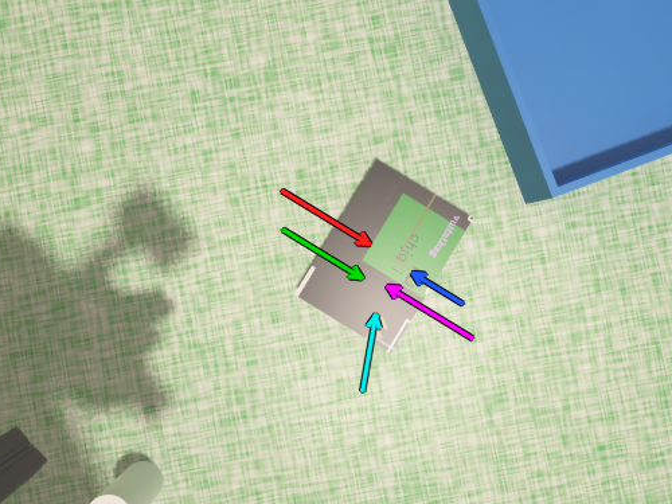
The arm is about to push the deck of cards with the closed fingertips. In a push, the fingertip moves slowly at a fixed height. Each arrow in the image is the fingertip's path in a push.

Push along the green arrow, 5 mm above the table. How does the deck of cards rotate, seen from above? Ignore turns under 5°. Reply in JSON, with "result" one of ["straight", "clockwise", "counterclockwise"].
{"result": "counterclockwise"}

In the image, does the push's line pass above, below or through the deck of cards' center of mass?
Below it

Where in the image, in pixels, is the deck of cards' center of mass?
(383, 255)

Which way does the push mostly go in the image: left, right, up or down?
right

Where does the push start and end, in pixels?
From (283, 230) to (361, 277)
